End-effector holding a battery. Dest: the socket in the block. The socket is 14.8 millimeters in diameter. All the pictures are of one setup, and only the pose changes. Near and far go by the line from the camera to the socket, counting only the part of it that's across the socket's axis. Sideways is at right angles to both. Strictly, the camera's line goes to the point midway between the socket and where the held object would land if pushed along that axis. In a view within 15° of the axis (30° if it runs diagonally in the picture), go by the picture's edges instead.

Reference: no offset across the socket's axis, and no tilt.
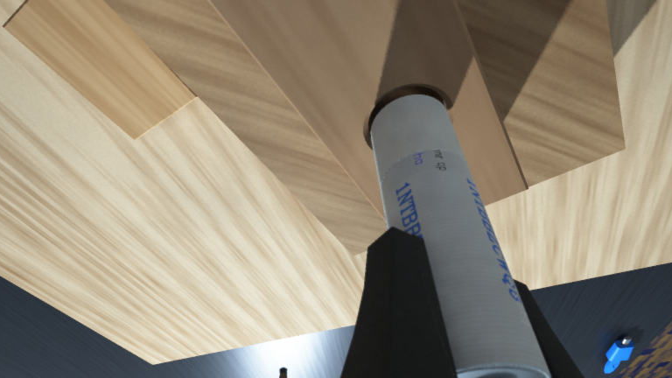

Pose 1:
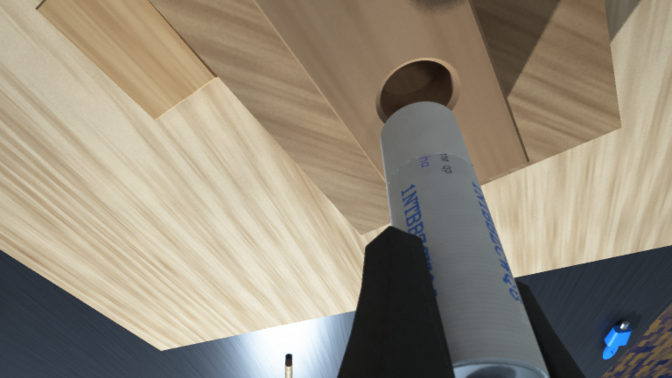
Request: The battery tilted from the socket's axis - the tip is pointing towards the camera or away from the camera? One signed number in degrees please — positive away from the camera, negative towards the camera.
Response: 3.4

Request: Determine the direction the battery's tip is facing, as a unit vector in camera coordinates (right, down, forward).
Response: [0.07, -0.74, 0.66]

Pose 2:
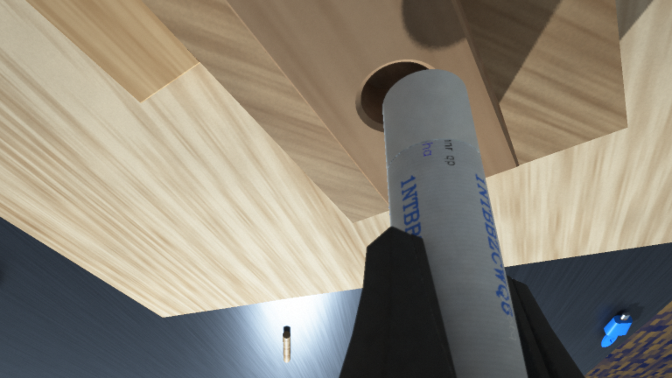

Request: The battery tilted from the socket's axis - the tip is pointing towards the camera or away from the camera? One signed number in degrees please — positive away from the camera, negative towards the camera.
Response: -4.4

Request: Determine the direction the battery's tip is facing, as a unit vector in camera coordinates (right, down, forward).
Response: [0.07, -0.87, 0.49]

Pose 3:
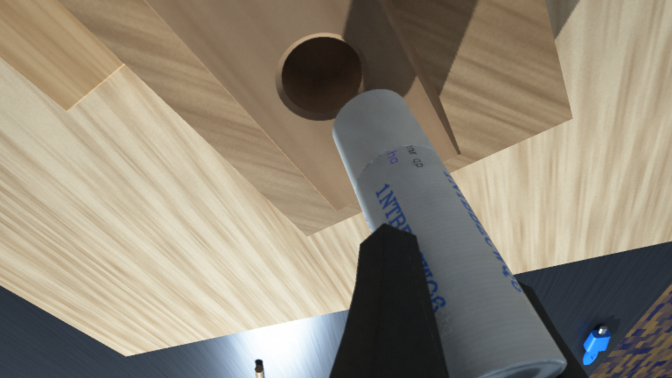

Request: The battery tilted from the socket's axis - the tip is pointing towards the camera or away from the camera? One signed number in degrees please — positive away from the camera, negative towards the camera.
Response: -3.7

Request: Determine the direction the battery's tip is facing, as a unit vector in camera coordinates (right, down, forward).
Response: [-0.18, -0.77, 0.61]

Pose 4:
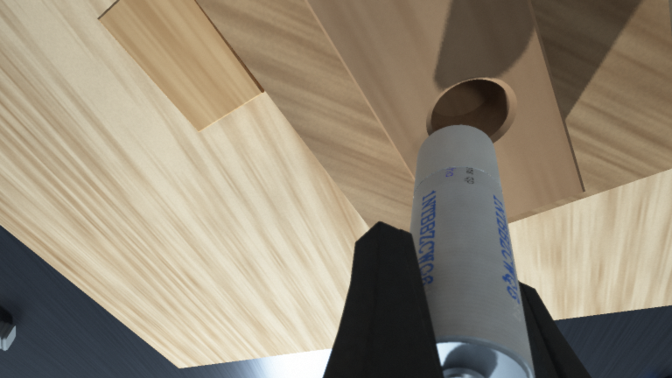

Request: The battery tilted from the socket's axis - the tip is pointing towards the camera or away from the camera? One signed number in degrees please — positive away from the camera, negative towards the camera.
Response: 9.2

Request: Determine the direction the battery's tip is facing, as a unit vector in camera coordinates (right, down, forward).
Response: [0.27, -0.64, 0.72]

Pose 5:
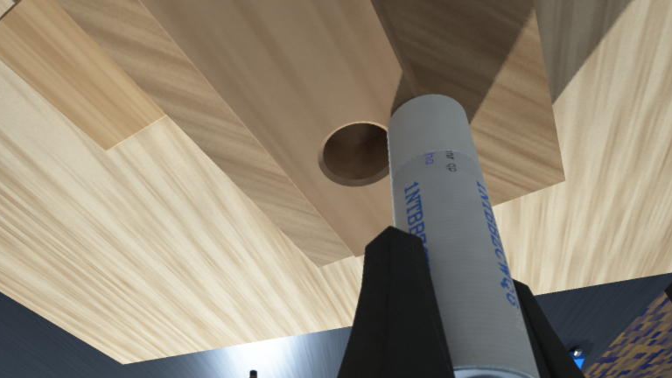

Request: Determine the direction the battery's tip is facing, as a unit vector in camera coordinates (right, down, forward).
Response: [0.10, -0.78, 0.62]

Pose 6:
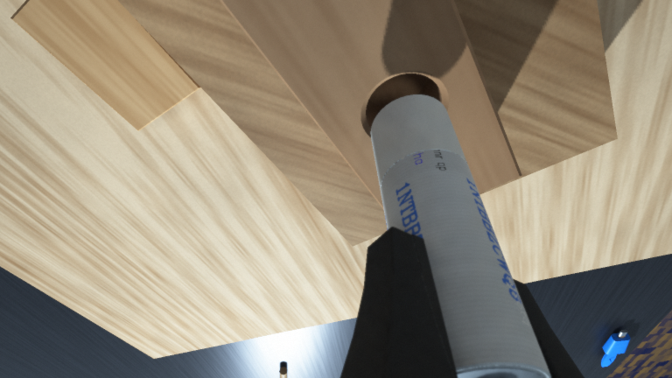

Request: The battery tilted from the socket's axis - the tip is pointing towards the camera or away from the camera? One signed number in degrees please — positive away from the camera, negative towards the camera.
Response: 0.0

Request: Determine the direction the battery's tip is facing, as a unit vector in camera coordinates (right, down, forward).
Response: [0.02, -0.77, 0.64]

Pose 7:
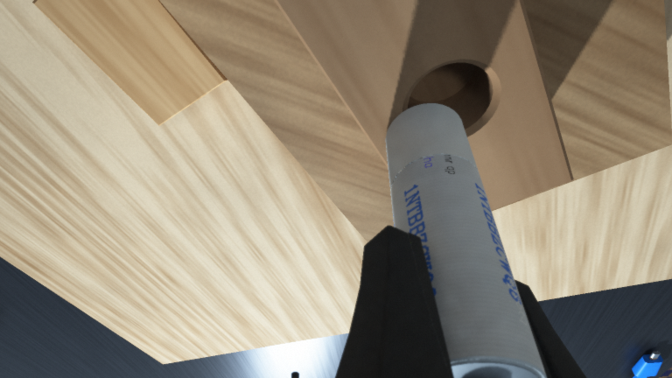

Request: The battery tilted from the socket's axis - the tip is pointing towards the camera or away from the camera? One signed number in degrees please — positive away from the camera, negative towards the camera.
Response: 2.4

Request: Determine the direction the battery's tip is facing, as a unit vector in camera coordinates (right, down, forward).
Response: [0.10, -0.74, 0.67]
